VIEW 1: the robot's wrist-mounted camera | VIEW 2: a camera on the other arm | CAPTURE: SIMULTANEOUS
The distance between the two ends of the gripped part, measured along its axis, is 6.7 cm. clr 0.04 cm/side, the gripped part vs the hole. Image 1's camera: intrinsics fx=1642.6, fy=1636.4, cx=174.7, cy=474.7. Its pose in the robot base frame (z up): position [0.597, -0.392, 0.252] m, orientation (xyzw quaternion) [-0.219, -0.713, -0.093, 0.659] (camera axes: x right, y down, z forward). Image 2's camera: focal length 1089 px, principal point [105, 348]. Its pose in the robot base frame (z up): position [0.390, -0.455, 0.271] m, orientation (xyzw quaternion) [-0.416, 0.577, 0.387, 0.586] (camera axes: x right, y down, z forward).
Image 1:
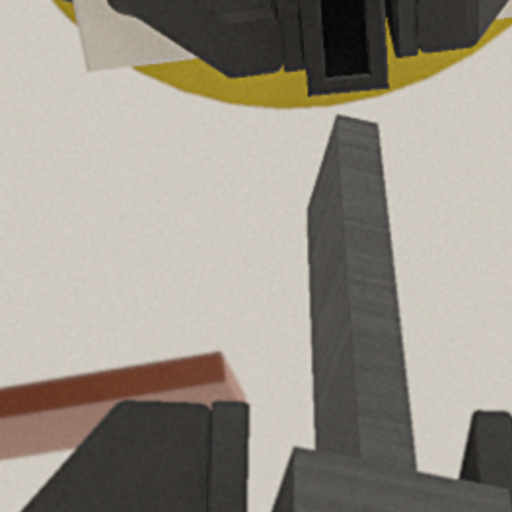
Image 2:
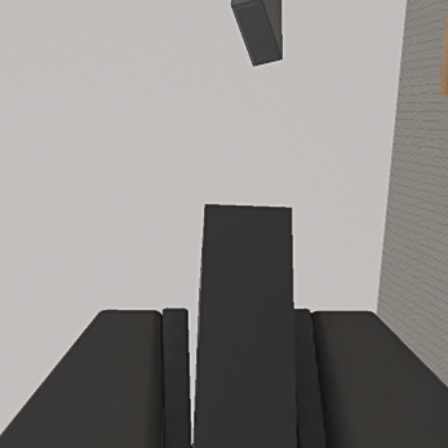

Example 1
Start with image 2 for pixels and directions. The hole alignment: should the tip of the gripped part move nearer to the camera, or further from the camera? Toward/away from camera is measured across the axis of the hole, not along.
Further
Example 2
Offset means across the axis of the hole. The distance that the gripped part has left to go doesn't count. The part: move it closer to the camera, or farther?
Farther
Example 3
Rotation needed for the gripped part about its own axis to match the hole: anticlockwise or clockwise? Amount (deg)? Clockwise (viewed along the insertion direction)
Anticlockwise, 19.9°
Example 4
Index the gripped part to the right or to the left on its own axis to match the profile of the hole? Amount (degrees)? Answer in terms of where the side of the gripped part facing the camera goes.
Right, 19.9°
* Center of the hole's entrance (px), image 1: [344, 29]
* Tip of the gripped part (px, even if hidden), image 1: [341, 165]
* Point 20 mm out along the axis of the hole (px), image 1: [352, 125]
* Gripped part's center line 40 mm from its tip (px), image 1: [363, 470]
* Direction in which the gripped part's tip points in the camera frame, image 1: [0.04, -0.63, 0.78]
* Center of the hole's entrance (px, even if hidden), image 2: [242, 249]
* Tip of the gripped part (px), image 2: [257, 36]
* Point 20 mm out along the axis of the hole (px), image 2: [244, 102]
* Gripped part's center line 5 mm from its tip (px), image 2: [257, 6]
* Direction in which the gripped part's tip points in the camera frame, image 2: [-0.08, 0.83, -0.55]
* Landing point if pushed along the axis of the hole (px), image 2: [256, 241]
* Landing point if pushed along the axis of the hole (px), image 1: [330, 19]
